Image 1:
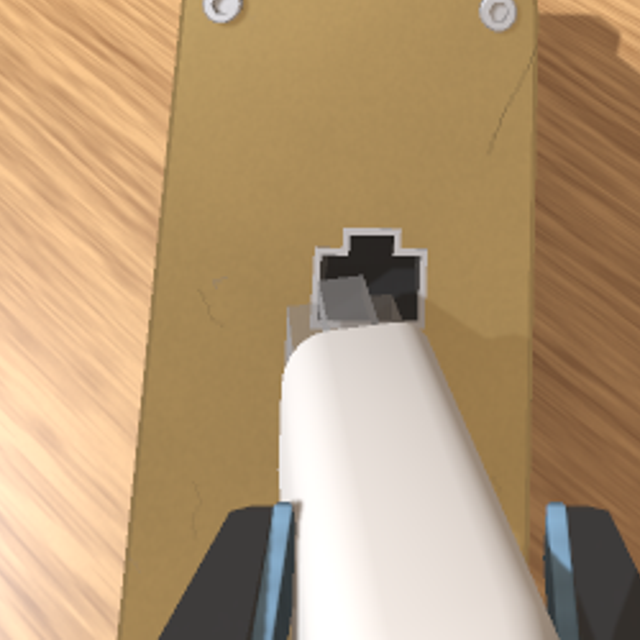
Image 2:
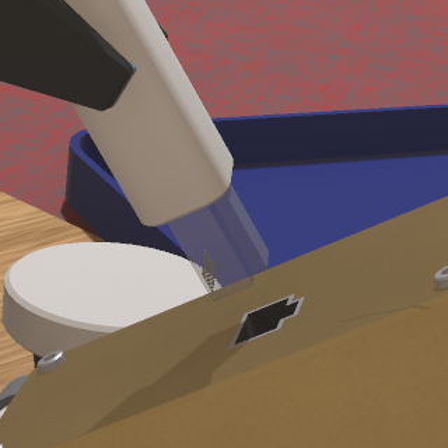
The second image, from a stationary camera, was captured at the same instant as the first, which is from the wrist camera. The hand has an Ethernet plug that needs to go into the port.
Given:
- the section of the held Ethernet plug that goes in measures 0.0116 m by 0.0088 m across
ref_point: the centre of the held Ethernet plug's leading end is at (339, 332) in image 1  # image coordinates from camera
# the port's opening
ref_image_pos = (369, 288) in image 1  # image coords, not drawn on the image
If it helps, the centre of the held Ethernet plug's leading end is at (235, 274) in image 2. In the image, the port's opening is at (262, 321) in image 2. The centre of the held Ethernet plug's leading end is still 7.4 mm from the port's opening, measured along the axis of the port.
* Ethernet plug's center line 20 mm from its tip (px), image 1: (365, 444)
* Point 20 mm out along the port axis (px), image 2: (201, 204)
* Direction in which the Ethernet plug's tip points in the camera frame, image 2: [0.47, 0.80, 0.38]
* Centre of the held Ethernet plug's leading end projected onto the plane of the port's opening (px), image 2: (257, 316)
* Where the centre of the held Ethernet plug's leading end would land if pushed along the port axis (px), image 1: (343, 300)
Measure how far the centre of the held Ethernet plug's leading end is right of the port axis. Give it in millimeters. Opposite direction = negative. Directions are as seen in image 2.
-0.3
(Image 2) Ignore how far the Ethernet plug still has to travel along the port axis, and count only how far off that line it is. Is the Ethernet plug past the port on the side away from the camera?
Yes
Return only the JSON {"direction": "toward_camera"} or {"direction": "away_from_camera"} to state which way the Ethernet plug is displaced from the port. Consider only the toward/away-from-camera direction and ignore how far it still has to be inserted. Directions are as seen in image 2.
{"direction": "away_from_camera"}
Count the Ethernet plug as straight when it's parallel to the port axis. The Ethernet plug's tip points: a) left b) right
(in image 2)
b
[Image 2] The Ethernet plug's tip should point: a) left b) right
a
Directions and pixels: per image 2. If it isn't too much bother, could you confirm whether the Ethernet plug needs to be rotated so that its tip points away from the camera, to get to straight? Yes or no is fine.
No
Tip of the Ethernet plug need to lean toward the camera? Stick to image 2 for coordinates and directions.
Yes
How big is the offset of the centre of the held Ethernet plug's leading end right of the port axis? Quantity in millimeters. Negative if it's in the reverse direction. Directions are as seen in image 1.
-2.9
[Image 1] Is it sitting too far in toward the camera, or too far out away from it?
Too far out away from it
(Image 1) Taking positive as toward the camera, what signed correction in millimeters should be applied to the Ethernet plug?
+1.5 mm
